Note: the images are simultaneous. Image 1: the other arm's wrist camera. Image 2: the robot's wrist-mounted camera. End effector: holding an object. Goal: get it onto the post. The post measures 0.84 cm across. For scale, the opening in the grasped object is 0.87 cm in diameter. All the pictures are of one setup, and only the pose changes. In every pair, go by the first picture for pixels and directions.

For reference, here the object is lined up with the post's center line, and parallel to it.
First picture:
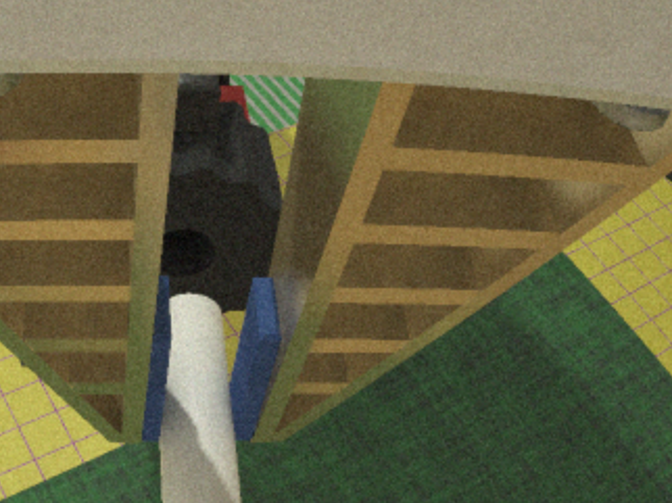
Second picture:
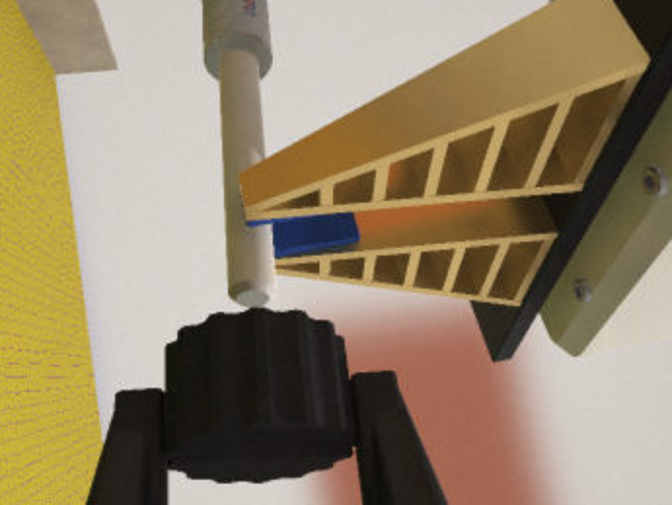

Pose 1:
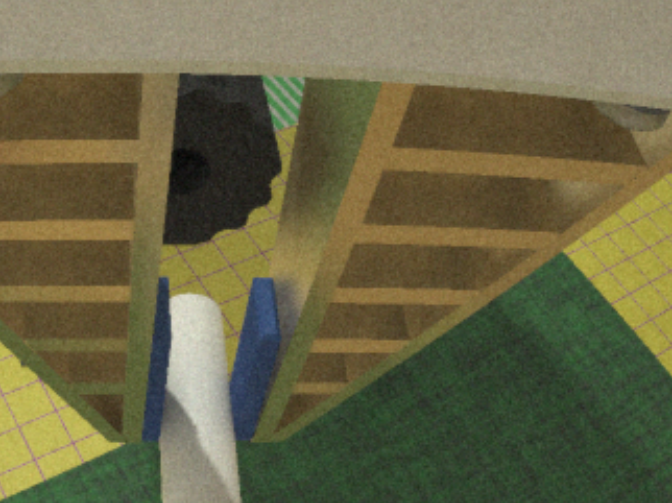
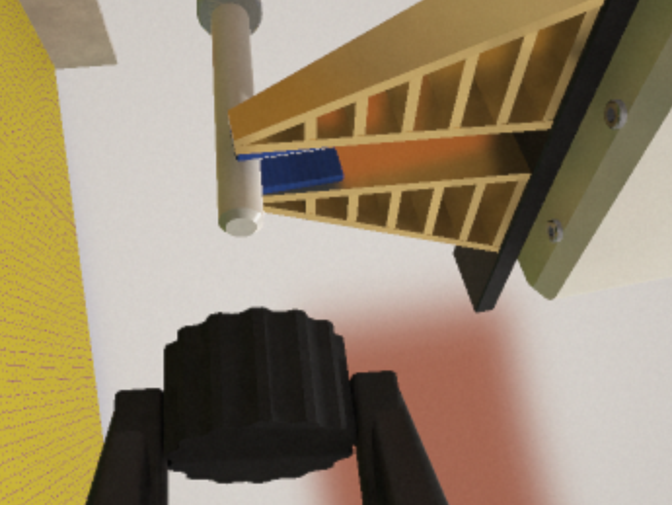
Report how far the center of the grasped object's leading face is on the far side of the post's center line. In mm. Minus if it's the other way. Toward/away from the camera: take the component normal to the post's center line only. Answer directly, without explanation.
-1.1
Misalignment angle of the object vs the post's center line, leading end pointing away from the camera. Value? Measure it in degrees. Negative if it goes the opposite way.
0
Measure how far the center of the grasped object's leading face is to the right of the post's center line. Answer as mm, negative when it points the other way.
0.8
